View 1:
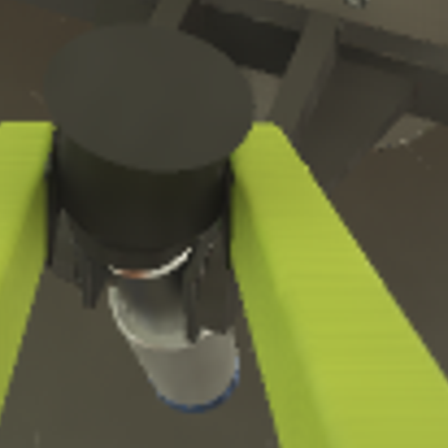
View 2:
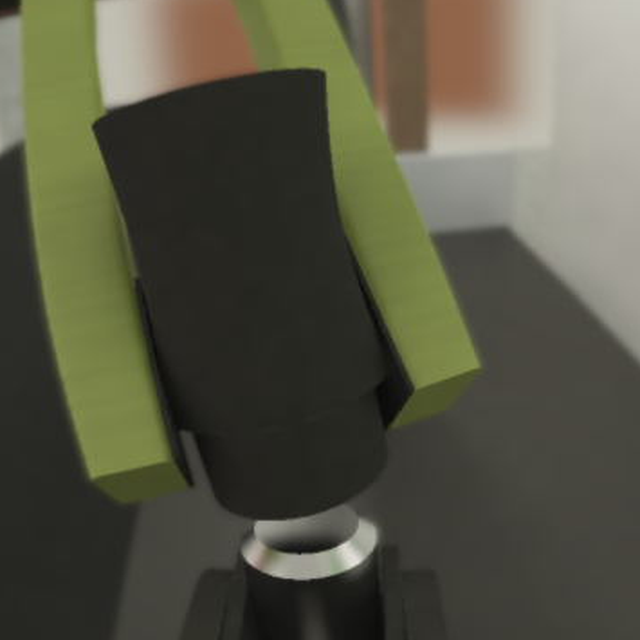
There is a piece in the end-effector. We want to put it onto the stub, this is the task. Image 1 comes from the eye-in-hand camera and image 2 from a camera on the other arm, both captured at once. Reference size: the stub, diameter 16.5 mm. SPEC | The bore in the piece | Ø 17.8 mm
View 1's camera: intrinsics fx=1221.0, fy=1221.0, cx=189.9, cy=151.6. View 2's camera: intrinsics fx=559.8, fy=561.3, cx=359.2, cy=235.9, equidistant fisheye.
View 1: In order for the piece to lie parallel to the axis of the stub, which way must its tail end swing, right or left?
left
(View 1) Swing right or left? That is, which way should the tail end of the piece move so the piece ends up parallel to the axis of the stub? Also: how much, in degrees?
left, 8°
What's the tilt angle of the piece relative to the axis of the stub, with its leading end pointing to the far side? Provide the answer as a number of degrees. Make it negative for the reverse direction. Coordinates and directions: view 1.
4
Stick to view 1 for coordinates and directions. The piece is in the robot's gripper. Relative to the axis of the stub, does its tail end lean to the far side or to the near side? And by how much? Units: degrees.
near side, 4°
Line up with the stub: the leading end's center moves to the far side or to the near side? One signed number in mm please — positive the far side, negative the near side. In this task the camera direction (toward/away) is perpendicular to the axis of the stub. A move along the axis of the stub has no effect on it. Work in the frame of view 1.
-0.2
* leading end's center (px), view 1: [135, 205]
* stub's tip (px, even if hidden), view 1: [141, 222]
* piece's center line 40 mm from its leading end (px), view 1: [149, 100]
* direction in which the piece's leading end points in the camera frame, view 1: [-0.08, 0.35, 0.93]
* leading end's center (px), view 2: [300, 469]
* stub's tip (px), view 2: [306, 524]
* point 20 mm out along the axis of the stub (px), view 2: [289, 367]
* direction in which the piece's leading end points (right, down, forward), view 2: [0.21, 0.97, 0.12]
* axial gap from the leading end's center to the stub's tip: 7.7 mm
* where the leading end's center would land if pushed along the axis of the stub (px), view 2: [306, 525]
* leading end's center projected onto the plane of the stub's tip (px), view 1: [141, 221]
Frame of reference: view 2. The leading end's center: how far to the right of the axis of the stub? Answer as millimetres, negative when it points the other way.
0.0
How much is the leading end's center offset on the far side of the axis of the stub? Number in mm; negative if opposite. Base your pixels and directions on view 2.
-0.2
